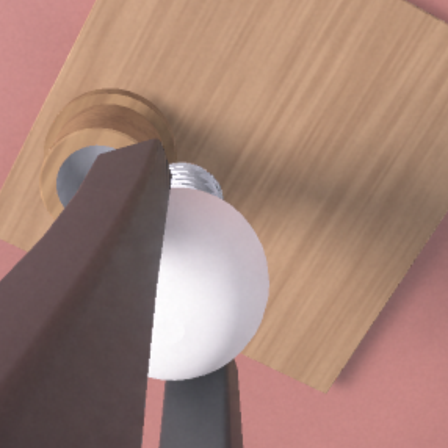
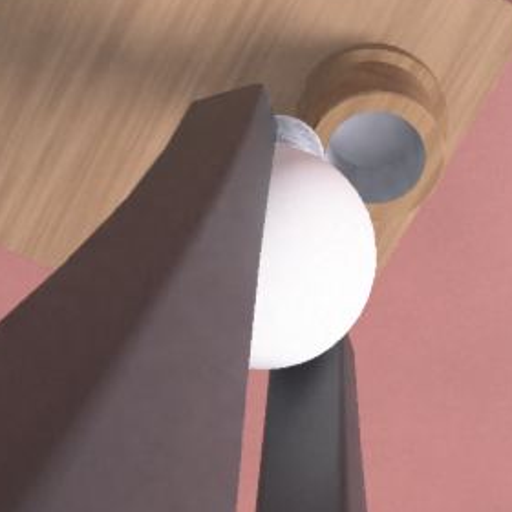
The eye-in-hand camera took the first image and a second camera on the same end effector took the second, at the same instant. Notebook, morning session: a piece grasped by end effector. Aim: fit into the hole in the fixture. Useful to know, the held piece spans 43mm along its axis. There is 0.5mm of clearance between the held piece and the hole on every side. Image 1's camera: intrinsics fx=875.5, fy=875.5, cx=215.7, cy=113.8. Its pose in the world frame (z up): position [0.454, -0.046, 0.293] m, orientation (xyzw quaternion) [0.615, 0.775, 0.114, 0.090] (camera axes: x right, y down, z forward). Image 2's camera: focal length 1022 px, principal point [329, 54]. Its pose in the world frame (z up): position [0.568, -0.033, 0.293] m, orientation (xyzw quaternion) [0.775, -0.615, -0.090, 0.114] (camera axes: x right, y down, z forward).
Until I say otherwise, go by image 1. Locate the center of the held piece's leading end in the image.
[182, 198]

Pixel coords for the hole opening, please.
[99, 186]

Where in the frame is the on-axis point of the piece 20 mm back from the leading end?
[177, 249]

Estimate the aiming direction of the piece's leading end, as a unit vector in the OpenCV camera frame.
[0.00, -0.29, 0.96]

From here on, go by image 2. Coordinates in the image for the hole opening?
[375, 158]

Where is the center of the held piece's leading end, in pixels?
[277, 156]

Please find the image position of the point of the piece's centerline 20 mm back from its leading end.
[270, 216]

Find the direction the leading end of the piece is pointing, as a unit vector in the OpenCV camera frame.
[0.00, -0.29, 0.96]

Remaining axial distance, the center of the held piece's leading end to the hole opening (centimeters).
0.25 cm

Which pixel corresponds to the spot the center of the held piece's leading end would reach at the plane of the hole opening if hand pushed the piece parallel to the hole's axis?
[278, 150]

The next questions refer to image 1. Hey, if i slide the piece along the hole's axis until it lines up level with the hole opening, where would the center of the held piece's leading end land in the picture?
[183, 193]

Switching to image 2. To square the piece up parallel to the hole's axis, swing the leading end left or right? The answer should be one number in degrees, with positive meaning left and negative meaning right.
0

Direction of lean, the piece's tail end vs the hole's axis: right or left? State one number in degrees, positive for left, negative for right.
0

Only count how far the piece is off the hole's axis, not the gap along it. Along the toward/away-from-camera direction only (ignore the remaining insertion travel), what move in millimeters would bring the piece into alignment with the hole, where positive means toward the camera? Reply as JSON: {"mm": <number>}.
{"mm": -1.2}

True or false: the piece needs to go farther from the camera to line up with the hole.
True

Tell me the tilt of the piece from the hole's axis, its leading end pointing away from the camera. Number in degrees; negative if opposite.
0
